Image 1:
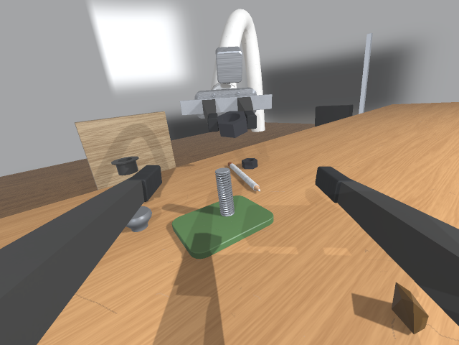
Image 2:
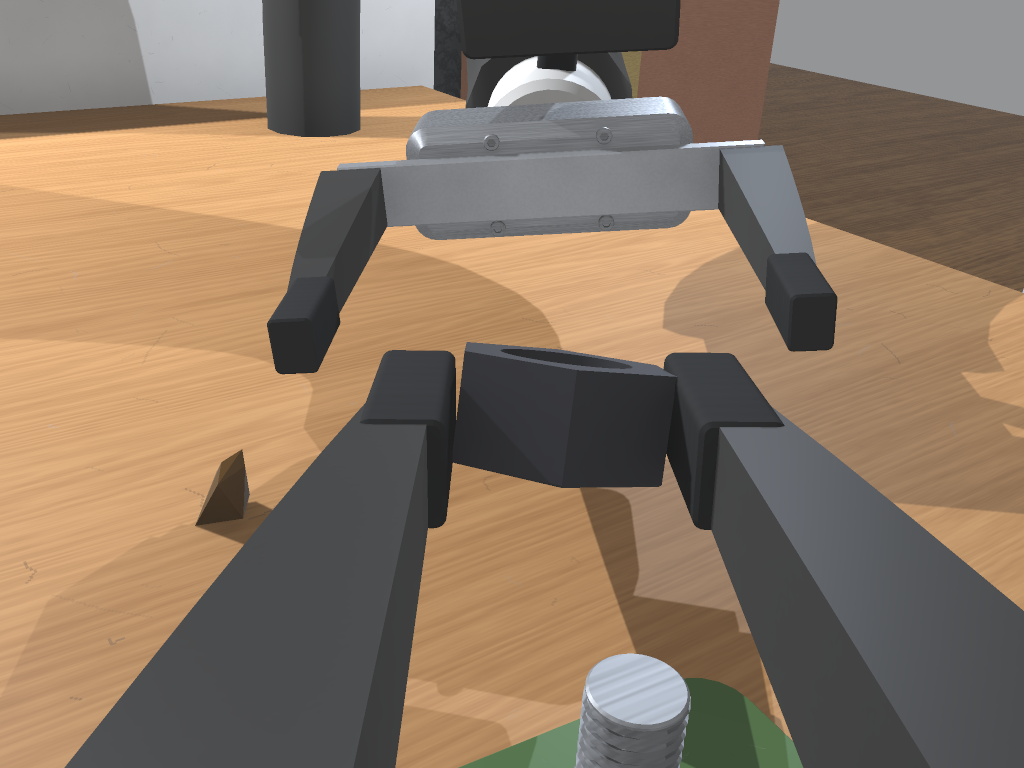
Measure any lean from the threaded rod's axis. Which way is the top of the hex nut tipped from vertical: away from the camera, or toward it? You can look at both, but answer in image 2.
away
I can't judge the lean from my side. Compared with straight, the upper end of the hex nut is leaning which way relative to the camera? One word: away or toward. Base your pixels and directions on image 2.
away
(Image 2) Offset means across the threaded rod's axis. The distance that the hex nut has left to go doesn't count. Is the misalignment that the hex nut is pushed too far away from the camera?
No
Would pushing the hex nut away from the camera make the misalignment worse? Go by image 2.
No
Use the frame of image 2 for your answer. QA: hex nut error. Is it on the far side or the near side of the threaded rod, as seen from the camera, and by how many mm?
Near side, 3.6 mm
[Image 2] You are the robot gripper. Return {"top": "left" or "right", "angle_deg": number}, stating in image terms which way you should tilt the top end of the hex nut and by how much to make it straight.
{"top": "left", "angle_deg": 2}
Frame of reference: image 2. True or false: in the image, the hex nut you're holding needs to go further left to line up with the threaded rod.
False
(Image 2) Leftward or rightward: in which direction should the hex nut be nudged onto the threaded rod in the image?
Rightward
